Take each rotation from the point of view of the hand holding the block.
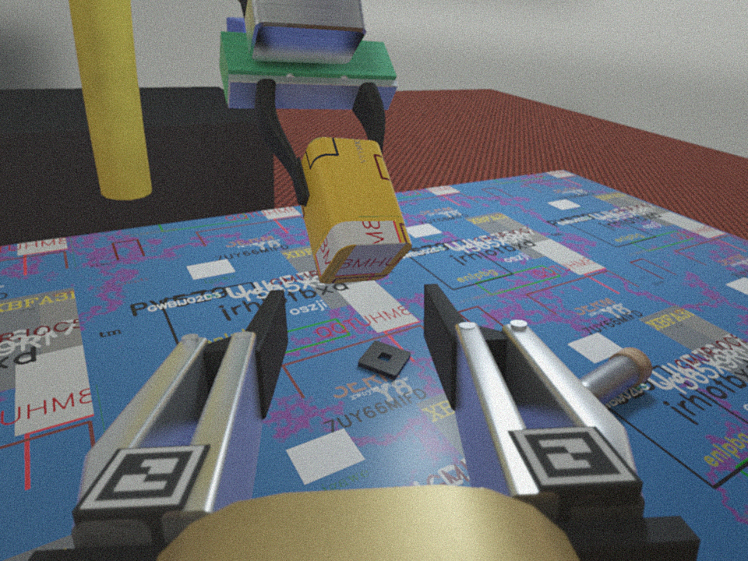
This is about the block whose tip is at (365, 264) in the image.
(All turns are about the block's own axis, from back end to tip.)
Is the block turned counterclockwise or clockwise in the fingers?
Counterclockwise
